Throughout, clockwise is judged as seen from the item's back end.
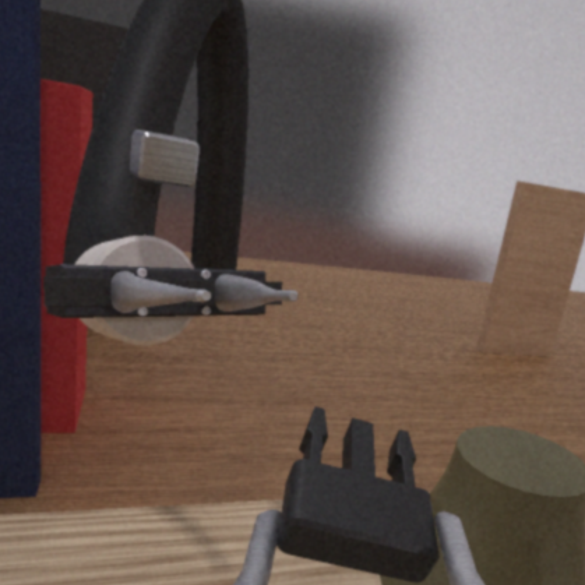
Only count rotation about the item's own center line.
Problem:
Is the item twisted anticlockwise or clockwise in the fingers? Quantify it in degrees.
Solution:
17.5 degrees clockwise

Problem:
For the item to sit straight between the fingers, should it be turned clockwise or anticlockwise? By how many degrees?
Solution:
17.5 degrees anticlockwise
